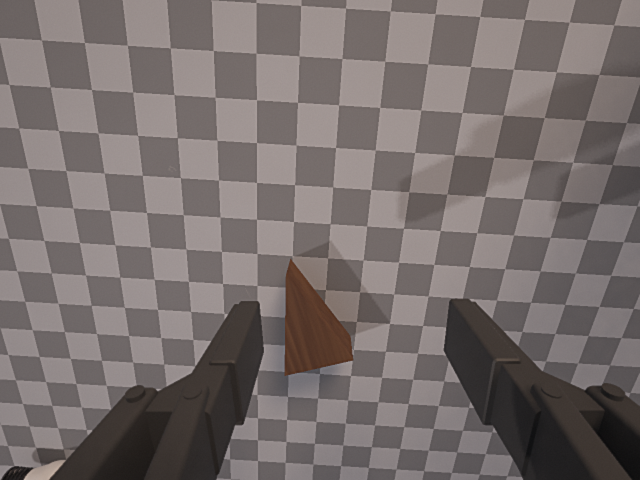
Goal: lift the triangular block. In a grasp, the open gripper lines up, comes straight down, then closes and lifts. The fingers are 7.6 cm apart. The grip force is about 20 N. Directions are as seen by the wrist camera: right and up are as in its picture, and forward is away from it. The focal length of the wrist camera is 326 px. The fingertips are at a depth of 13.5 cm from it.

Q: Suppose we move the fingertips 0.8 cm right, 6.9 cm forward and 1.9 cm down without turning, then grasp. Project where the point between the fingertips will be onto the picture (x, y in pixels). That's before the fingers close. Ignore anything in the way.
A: (354, 328)

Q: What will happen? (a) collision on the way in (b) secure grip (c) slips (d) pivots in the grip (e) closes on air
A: a

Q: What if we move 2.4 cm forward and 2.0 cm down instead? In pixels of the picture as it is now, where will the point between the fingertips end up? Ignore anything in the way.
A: (348, 355)

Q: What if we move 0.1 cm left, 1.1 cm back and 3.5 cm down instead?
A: (353, 426)

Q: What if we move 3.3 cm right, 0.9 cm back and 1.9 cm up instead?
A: (440, 283)

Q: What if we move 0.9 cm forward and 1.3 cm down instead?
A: (351, 350)

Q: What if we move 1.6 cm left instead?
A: (315, 326)

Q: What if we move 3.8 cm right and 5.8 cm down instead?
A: (444, 467)
